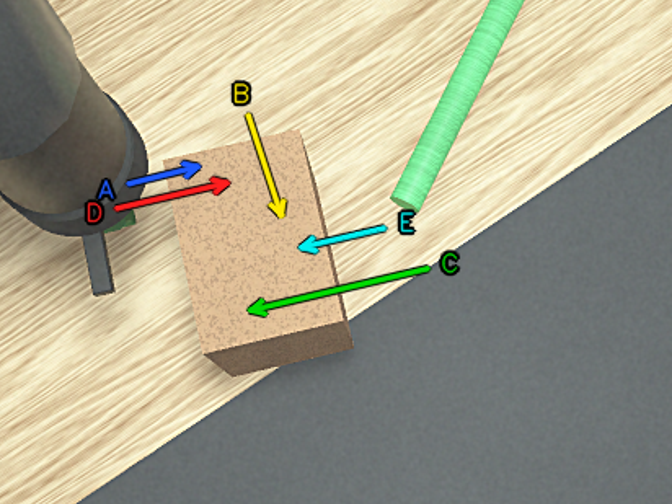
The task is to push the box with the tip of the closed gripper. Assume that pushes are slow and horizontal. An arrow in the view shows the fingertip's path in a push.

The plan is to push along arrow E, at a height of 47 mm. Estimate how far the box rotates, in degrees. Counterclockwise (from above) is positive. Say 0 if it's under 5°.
0
